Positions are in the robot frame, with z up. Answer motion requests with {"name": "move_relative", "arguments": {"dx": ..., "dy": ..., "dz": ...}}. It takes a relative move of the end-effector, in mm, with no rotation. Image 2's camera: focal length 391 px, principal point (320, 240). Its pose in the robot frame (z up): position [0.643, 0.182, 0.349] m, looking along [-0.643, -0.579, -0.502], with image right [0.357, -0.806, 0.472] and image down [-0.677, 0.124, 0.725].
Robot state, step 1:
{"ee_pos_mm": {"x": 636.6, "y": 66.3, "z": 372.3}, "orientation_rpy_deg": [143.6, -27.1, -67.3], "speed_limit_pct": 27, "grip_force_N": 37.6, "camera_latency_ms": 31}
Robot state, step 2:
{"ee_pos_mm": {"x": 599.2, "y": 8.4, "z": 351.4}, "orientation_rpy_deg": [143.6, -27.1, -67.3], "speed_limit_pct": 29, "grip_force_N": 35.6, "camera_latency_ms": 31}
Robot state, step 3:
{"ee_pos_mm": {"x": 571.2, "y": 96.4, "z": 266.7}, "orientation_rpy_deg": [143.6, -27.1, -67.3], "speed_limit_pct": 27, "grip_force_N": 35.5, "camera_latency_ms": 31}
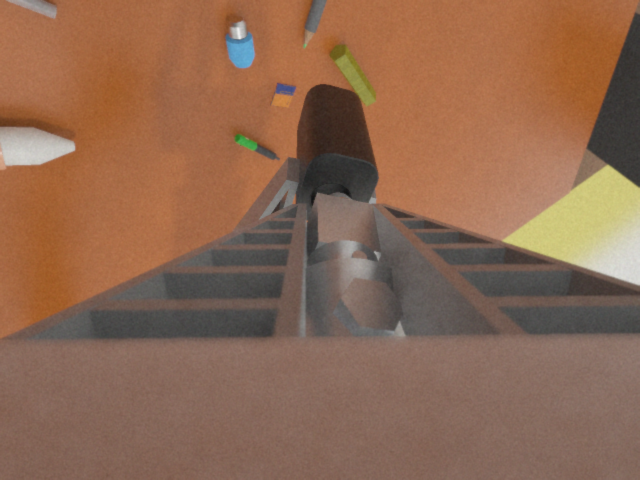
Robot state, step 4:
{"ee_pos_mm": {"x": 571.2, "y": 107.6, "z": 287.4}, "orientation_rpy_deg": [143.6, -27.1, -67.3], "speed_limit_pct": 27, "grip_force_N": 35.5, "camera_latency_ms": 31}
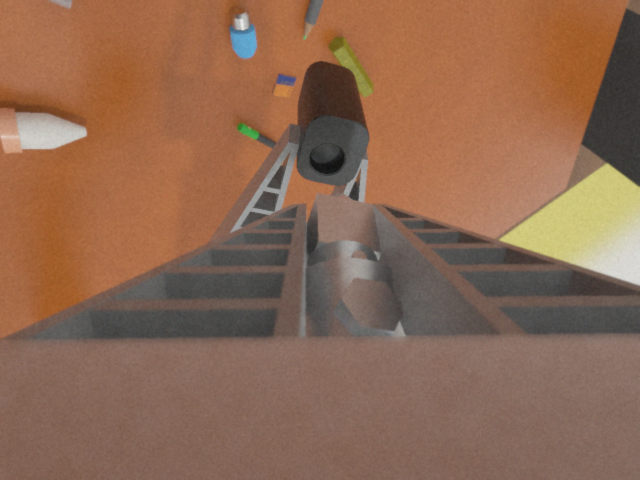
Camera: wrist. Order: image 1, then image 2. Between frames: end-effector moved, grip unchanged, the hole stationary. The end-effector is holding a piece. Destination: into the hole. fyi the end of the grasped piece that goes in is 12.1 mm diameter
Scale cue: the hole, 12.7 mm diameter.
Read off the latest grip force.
35.5 N

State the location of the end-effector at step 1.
{"x": 636.6, "y": 66.3, "z": 372.3}
